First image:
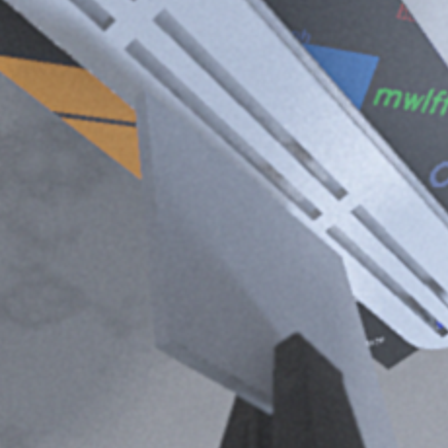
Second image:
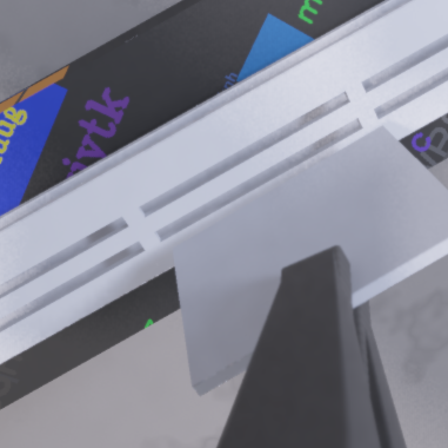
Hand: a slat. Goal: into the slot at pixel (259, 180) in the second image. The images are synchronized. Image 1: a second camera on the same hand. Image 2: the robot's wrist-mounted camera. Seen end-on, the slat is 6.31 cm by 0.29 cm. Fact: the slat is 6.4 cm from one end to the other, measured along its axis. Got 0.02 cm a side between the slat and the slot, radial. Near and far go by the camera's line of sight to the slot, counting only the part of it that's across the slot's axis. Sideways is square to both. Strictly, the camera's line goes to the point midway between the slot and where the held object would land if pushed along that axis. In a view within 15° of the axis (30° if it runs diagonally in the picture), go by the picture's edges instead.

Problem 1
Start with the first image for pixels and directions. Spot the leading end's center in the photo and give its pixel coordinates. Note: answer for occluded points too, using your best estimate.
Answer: x=250, y=186
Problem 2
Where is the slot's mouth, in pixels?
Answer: x=235, y=141
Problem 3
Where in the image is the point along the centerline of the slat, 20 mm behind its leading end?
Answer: x=263, y=248
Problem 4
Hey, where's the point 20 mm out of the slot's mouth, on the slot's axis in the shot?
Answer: x=254, y=196
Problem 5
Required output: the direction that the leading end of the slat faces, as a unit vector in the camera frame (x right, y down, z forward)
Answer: [-0.16, -0.79, 0.59]
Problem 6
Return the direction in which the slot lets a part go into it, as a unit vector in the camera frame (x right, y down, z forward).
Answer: [-0.23, -0.77, 0.60]
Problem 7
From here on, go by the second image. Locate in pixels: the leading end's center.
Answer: x=279, y=191
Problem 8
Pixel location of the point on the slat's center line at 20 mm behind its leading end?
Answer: x=293, y=221
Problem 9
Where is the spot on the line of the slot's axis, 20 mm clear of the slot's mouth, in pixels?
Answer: x=270, y=201
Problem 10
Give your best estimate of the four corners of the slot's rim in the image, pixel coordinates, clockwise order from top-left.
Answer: x=154, y=232, x=358, y=117, x=363, y=128, x=160, y=242
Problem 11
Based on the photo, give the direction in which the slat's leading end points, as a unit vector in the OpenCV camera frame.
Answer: [-0.23, -0.47, 0.85]
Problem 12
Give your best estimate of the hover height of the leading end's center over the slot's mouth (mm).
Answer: 12
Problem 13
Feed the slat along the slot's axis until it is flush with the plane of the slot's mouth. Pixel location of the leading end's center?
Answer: x=272, y=179
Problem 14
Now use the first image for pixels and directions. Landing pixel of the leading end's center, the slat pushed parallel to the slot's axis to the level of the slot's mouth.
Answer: x=239, y=154
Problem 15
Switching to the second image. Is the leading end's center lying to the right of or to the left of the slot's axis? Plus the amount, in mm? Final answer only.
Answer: 3 mm right
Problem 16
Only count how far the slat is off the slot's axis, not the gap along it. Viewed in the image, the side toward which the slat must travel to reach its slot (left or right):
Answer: Left
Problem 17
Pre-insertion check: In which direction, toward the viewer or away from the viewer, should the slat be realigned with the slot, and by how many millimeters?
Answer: Toward the viewer, 2 mm
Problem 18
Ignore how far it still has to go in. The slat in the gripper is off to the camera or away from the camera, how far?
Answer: Away from the camera, 2 mm.
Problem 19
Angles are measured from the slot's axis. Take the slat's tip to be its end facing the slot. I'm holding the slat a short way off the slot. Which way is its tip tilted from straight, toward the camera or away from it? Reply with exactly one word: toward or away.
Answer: toward
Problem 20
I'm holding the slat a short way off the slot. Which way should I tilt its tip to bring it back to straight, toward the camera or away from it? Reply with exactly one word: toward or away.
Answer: away
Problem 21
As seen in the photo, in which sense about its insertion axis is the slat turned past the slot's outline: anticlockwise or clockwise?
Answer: anticlockwise
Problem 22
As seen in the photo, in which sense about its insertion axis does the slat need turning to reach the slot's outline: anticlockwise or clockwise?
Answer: clockwise
